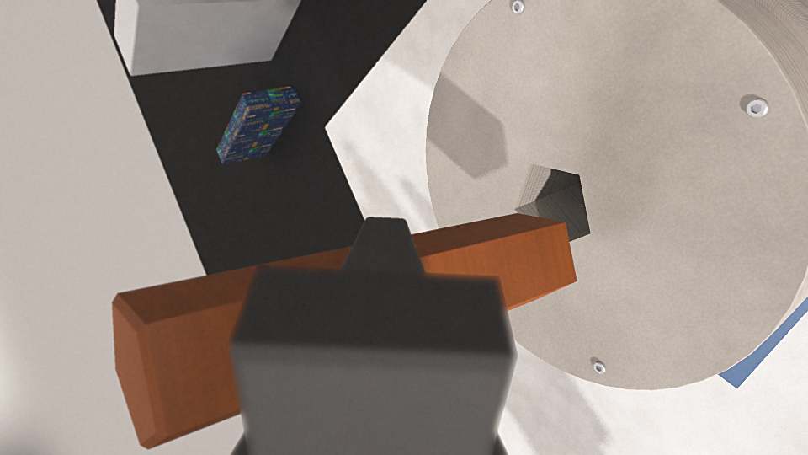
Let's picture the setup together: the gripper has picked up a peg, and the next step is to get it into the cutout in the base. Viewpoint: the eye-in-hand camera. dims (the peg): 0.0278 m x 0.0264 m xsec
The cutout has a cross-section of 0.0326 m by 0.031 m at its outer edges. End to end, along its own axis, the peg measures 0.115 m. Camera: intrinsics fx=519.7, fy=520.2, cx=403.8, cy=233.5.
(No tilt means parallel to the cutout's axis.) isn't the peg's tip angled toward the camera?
no
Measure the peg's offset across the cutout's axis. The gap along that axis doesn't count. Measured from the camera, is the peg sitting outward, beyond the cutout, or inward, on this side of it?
Inward
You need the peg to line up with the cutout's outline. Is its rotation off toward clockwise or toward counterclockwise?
It's off toward counterclockwise.
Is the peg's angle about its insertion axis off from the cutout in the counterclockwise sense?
Yes.
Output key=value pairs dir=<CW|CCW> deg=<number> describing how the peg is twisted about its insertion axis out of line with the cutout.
dir=CCW deg=6
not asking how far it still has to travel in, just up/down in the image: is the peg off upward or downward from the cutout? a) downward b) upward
a
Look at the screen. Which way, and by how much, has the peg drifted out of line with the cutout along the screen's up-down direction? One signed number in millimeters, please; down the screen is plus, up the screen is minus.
+12.8 mm
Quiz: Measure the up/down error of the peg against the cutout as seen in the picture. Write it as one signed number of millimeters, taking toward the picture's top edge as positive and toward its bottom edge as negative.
-12.8 mm
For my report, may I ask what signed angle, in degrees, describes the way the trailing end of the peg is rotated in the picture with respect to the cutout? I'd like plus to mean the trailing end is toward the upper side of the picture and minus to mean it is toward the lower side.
+6°
